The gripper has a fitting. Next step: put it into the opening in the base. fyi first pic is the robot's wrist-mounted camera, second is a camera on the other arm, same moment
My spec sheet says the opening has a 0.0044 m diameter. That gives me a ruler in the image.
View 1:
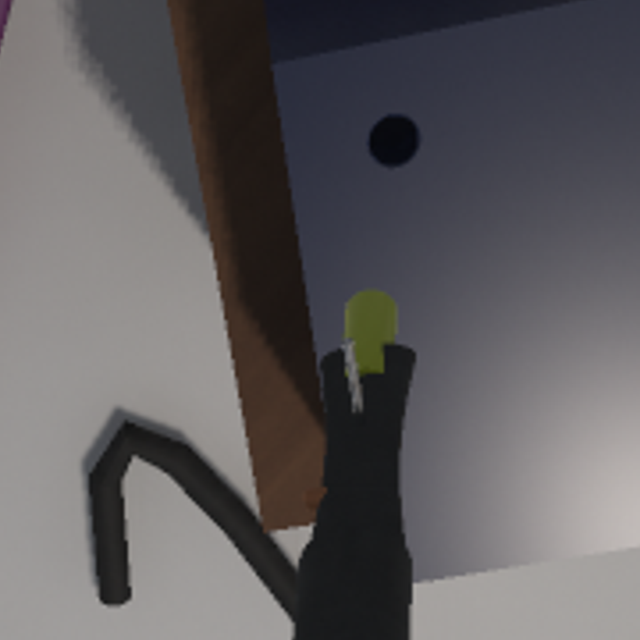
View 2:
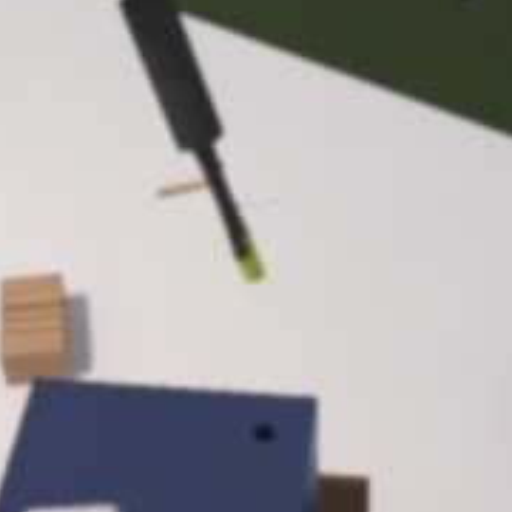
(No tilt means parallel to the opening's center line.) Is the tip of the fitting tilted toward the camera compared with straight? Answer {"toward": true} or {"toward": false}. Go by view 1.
{"toward": true}
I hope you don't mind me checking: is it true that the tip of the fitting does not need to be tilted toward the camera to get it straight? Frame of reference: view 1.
Yes
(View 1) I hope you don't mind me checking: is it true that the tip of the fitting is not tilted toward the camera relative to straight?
No
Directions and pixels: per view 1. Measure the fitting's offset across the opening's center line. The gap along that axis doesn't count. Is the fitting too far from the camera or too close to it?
Too far from the camera, by 0.7 mm.
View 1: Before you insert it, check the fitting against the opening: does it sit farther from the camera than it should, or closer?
Farther
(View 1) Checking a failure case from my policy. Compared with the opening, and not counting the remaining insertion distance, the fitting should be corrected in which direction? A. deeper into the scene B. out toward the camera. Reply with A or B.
B
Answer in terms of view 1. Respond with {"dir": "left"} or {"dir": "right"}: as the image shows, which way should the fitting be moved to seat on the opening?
{"dir": "right"}
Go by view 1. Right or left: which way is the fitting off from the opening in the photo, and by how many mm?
Left, 4.8 mm
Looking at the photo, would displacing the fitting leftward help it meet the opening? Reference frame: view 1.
No
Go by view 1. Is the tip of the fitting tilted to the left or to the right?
The tip is tilted to the right.
